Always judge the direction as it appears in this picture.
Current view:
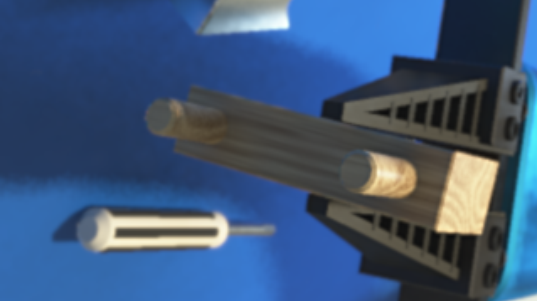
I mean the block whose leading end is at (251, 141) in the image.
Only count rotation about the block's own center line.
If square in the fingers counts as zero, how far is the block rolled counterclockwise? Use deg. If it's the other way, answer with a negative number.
-5
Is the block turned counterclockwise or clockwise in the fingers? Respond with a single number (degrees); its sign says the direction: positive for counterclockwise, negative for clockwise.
-5
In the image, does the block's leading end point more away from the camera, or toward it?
Toward
